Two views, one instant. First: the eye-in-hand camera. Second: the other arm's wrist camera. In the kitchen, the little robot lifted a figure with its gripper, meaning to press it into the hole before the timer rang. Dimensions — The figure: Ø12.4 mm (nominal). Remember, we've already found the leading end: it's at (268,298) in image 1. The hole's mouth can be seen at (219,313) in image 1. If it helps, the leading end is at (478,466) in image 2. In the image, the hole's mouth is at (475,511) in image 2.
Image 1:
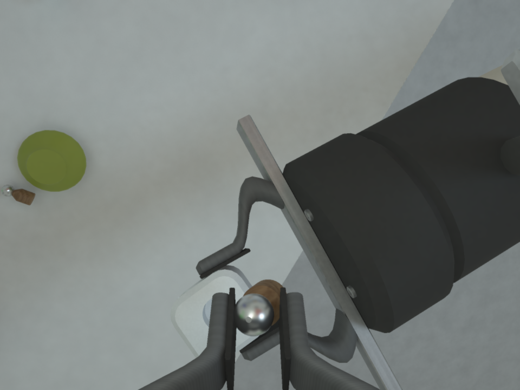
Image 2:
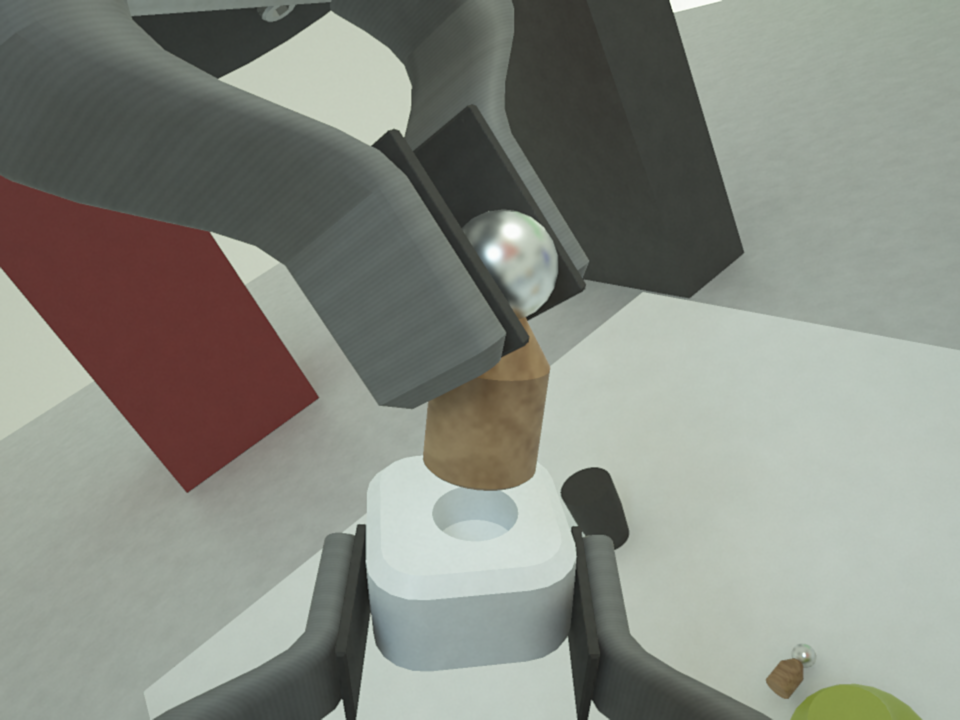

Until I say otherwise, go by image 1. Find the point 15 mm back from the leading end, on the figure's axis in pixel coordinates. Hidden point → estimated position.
(259,308)
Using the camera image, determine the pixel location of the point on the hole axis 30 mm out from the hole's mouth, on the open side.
(210,337)
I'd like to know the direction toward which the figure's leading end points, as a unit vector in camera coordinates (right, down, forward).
[0.21, 0.05, 0.98]
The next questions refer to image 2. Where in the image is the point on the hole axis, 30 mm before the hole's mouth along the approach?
(474,329)
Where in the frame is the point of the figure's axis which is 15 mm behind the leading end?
(494,334)
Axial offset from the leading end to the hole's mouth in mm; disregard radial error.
23.6 mm
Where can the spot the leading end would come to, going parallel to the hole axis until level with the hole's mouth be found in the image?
(478,621)
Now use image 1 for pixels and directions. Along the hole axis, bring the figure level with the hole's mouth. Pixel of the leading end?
(267,285)
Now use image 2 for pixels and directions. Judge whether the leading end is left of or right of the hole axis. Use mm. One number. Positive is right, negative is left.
0.5
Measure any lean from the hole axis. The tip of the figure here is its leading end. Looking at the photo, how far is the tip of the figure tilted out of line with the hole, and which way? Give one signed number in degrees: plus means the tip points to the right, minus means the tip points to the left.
-6°
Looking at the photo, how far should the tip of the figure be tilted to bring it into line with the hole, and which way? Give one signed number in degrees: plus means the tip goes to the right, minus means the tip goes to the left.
6°
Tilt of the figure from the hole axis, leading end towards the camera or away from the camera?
Towards
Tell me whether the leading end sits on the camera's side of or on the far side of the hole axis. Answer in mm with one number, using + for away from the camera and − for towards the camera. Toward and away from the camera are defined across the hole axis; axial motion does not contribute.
-20.9
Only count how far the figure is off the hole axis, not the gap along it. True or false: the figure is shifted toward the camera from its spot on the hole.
True
